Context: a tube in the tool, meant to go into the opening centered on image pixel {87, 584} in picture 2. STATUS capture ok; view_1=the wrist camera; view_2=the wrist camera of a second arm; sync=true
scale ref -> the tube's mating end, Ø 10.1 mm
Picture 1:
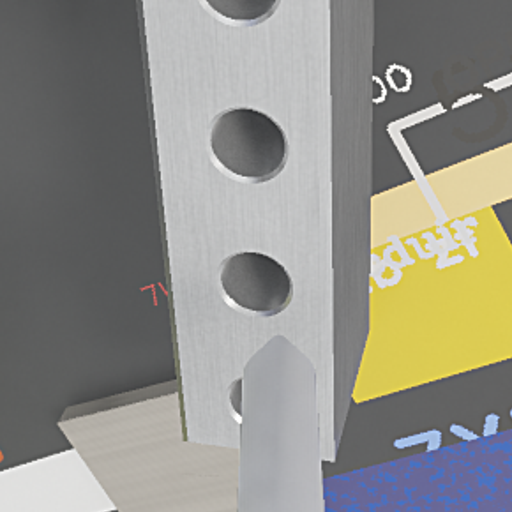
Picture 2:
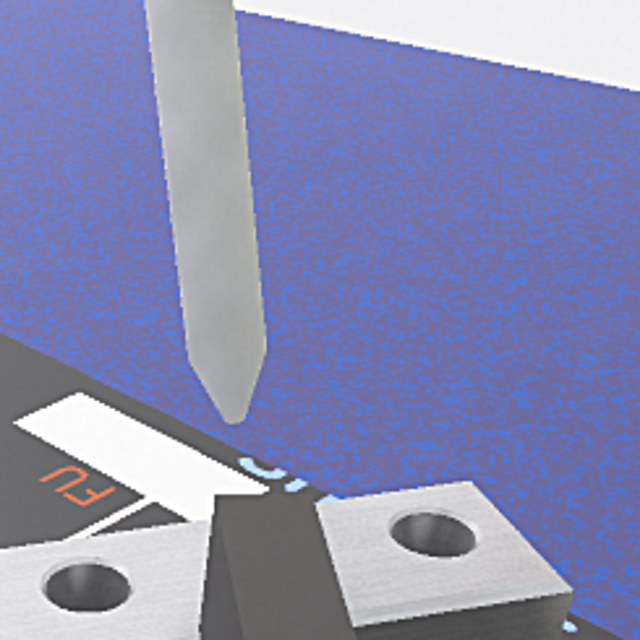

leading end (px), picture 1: [278, 342]
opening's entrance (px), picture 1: [246, 145]
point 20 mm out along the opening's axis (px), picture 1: [209, 216]
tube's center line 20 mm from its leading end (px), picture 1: [279, 425]
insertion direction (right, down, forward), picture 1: [0.23, -0.54, 0.81]
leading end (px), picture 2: [234, 420]
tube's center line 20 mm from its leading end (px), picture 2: [218, 269]
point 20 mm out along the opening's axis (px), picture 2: [88, 454]
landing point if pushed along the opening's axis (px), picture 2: [225, 527]
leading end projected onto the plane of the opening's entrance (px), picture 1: [303, 275]
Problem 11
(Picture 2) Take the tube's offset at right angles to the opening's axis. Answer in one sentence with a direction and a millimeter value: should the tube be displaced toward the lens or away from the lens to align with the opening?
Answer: It should be displaced 14.7 mm toward the lens.
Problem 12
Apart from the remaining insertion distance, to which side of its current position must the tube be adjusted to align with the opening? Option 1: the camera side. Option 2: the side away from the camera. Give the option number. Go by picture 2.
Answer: 1
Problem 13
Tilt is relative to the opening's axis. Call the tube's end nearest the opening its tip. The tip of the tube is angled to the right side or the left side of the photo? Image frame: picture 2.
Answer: It is angled to the right side.
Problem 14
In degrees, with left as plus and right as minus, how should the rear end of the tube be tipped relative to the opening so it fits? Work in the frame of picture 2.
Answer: -10°
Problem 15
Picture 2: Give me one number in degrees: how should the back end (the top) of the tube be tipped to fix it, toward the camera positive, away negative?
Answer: +11°
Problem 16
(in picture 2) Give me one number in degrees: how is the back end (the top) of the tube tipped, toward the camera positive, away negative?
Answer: -11°
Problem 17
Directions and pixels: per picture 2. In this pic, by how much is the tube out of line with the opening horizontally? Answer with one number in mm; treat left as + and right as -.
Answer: -18.4 mm
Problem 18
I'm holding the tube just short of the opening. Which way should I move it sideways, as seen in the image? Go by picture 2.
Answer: Left.
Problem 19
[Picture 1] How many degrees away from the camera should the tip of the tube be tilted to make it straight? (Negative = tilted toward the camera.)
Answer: -11°
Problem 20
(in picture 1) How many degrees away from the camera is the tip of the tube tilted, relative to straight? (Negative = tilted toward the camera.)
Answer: 11°
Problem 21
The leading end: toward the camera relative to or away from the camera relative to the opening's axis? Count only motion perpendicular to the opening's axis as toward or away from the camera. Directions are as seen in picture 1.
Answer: away
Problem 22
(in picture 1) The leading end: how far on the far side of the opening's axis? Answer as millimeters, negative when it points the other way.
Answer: 17.4
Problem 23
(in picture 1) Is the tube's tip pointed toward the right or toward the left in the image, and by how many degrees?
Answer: Toward the left, 10°
